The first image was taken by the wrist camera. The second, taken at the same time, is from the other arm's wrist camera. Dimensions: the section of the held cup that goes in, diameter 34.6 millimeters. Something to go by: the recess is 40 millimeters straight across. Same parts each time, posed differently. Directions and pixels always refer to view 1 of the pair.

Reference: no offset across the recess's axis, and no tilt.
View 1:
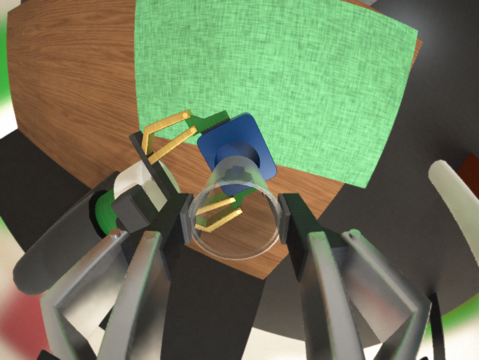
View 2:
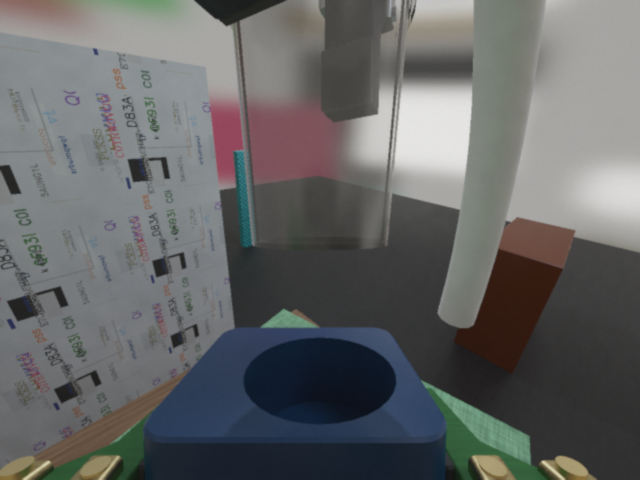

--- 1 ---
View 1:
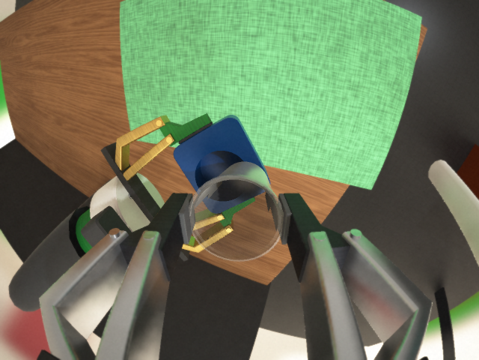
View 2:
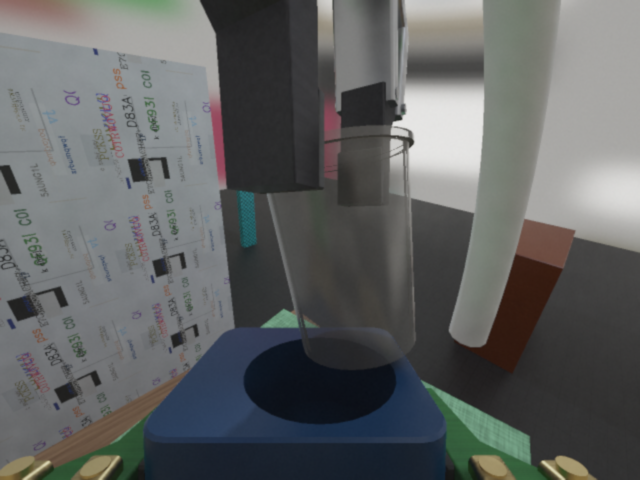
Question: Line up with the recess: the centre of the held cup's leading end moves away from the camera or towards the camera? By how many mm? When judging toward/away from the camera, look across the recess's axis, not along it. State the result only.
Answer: 3.5 mm towards
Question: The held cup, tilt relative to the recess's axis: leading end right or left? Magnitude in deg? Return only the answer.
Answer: 6 degrees right
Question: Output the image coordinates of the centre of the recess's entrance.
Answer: (221, 177)
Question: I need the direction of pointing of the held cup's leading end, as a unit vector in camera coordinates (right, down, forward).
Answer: [0.10, -0.28, 0.95]

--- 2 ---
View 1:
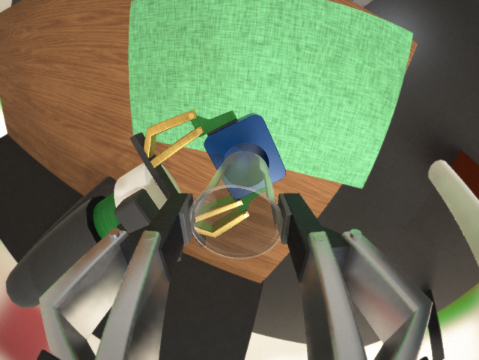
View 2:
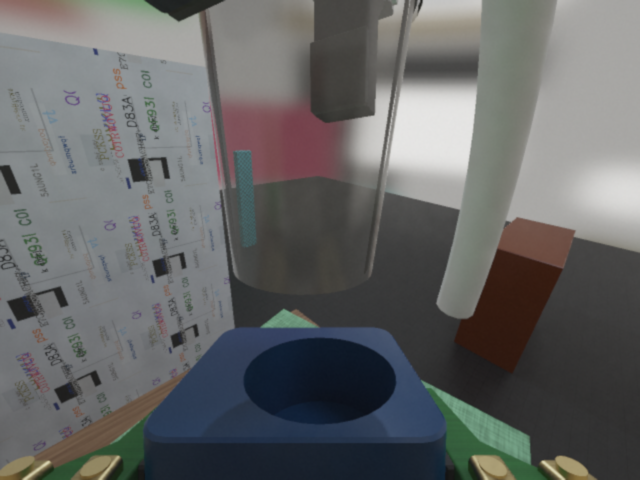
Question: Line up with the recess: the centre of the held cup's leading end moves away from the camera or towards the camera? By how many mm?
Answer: 3.7 mm away
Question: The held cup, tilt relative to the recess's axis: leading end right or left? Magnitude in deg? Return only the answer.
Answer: 10 degrees right
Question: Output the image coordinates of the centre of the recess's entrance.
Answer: (245, 165)
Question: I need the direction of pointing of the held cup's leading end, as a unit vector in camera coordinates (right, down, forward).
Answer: [0.10, -0.46, 0.88]
